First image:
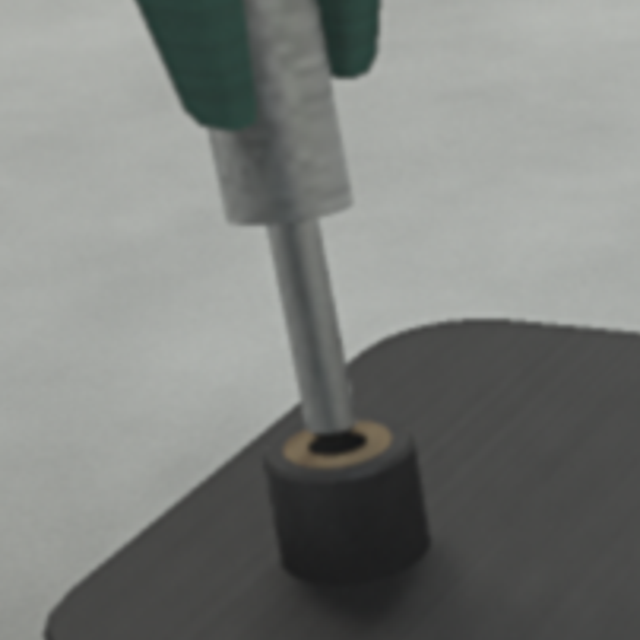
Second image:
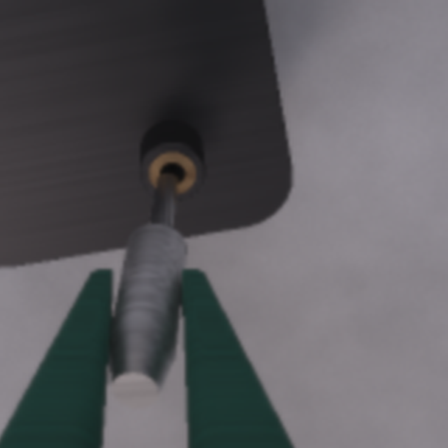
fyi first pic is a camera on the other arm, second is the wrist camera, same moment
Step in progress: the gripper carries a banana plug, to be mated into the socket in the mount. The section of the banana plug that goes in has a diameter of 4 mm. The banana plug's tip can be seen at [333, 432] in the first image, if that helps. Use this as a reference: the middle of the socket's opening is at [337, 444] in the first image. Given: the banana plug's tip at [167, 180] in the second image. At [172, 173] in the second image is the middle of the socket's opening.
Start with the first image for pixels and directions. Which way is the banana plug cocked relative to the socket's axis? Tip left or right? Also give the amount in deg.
Right, 1°

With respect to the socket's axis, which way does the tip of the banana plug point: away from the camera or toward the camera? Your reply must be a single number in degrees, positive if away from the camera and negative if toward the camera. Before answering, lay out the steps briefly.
If it were straight, the banana plug would be seen about 65° from end-on
It's seen about 75° from end-on
Its rear end leans 75 - 65 = 10° away from the camera, so its tip points toward the camera
So: -10

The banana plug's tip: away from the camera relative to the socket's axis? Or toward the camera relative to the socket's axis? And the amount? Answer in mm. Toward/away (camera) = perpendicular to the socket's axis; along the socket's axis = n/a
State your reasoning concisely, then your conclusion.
The first image: tip at [333, 432], socket at [337, 444]
The second image: tip at [167, 180], socket at [172, 173]
Let g be the gap along the axis, d the offset away from the first image's camera, and s the offset to the right in the first image
s ≈ -0.2 mm
In the first image it looks 0.9 mm out along the axis: 0.91 g + 0.42 d = 0.9
In the second image it looks -0.9 mm across the axis (right is positive): -0.74 d - 0.67 s = -0.9
Solving: g = 0.3 mm, d = 1.4 mm
So: Away, 1.4 mm

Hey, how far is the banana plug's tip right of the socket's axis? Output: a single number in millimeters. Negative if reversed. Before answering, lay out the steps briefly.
Tip at [333, 432], socket at [337, 444]
Gap along the axis ≈ 0.4 mm
Pushed straight in, it lands at [334, 437]
Its miss has a component of 2.4 px left
Scale that way ≈ 12.94 px/mm
Offset = 2.4 / 12.94 = 0.2 mm
So: -0.2
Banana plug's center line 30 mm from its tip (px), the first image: [259, 55]
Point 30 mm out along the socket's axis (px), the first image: [274, 78]
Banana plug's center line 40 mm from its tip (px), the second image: [140, 355]
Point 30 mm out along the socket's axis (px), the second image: [176, 273]
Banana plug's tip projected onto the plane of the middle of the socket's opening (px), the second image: [167, 179]
